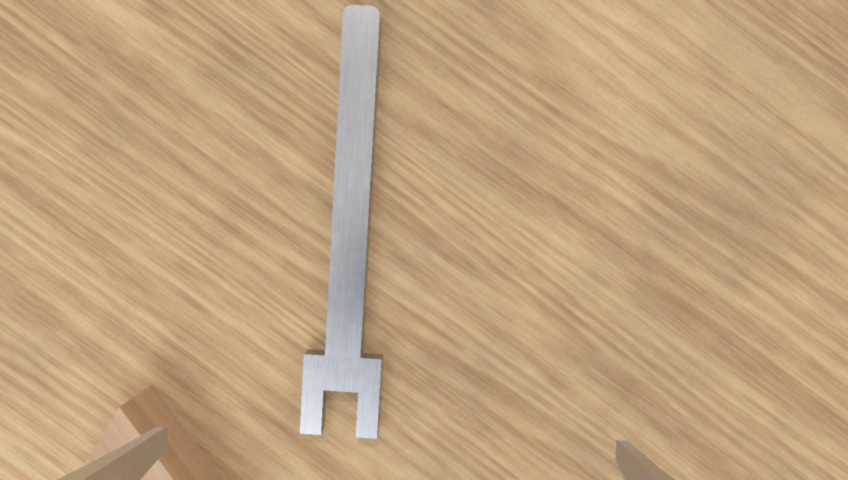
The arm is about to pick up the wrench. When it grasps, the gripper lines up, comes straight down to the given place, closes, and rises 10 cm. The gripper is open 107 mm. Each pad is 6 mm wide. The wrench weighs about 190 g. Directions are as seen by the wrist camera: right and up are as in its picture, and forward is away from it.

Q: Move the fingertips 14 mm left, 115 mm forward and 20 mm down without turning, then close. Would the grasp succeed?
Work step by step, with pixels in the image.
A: Open fingertips: (242, 401) and (500, 408)
Their height above the table: 4 mm
Way in: clear.
The fingers overlap it by 5 mm from their tips.
Width at the pads: 31 mm
Once gripped, the pads press on it head-on.
Weight: about 190 g
Center of mass: (350, 245), 66 mm horizontally from the middle of where it's gripped
The pads can hold that.
Answer: Yes.

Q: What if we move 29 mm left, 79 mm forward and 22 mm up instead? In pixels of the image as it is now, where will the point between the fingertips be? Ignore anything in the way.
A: (321, 312)

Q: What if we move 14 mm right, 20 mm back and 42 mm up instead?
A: (450, 271)
